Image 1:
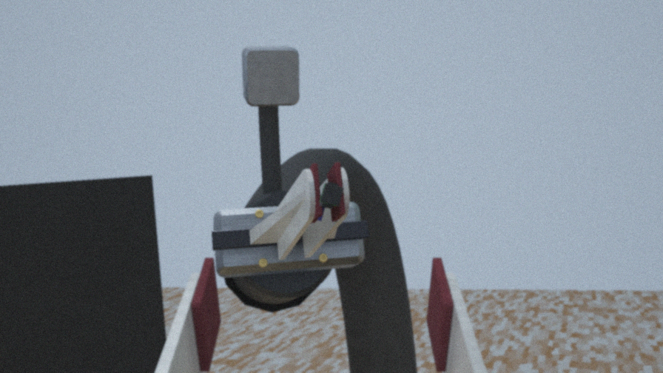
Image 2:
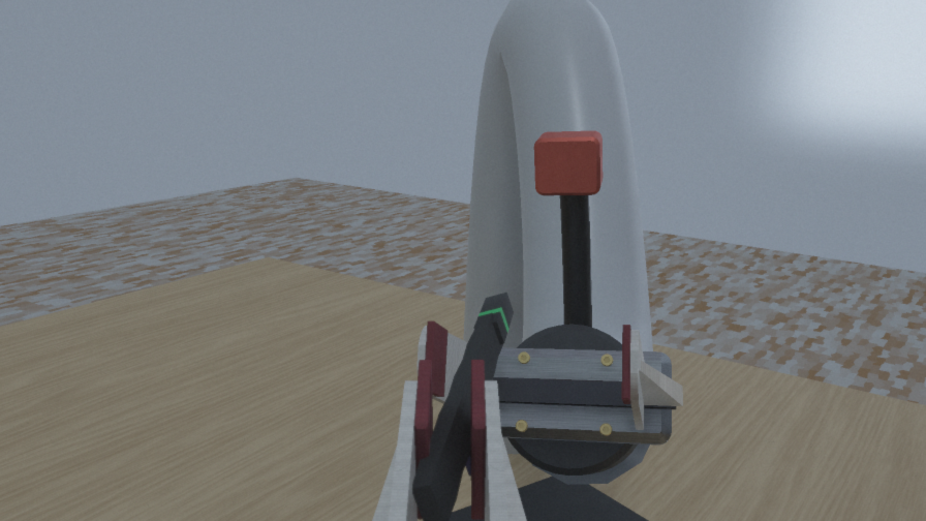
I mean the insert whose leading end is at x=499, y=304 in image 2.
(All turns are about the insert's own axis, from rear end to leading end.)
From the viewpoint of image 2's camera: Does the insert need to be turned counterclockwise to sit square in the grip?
no

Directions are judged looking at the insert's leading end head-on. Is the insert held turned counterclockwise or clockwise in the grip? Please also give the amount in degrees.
19 degrees clockwise
